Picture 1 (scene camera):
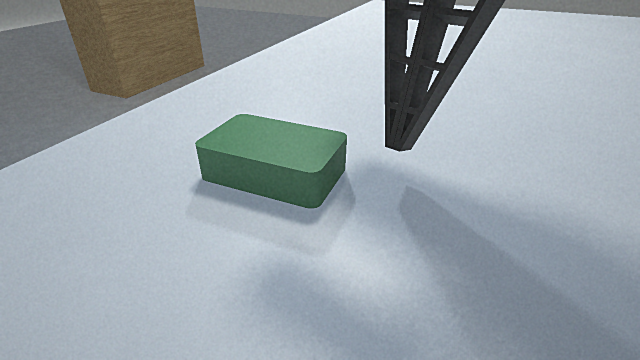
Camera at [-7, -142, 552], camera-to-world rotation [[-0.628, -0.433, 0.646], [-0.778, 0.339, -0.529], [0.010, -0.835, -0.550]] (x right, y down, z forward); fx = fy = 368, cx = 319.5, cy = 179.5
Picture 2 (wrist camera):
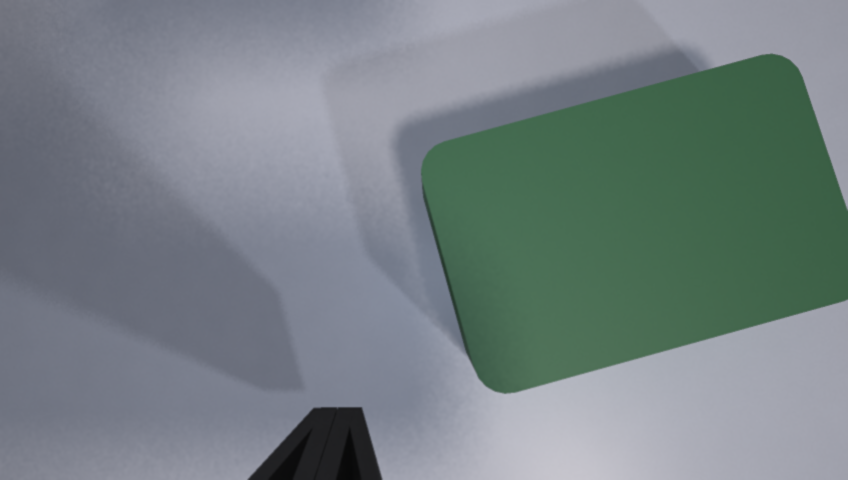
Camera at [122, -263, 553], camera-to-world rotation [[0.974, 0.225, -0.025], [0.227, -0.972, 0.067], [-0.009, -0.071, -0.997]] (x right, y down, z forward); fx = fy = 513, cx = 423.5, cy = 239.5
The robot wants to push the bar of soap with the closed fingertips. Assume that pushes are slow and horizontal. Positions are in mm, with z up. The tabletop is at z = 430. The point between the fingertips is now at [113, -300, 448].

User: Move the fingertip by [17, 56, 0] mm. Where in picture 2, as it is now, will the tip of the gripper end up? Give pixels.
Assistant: [485, 193]

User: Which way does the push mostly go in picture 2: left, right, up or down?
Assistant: up

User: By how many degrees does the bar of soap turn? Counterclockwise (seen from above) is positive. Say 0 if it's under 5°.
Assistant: -17
